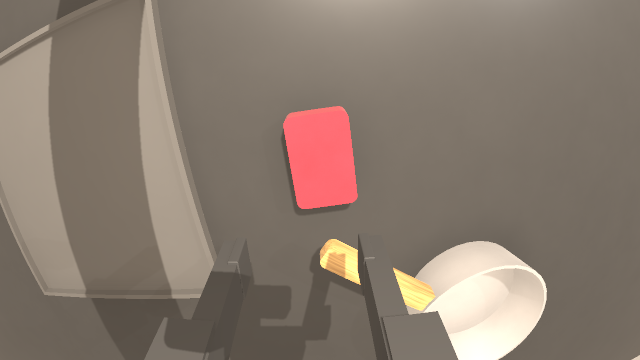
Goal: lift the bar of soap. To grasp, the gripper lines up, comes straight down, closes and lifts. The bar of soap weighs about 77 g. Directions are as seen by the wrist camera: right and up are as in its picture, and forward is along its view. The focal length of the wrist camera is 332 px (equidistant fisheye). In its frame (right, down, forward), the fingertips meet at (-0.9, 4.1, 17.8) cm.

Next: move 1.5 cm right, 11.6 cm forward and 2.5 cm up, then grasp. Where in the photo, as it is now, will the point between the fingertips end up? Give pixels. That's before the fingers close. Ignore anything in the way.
(326, 197)

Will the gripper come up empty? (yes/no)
no

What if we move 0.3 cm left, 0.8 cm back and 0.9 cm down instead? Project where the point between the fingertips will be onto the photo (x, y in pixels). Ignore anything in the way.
(296, 273)

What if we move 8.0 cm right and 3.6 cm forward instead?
(424, 239)

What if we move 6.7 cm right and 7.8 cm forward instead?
(392, 231)

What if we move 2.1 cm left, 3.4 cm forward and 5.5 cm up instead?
(272, 158)

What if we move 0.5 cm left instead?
(294, 254)

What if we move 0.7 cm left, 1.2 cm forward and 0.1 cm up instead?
(292, 247)

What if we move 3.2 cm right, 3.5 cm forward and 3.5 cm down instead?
(353, 292)

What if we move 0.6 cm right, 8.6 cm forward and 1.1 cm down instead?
(315, 244)
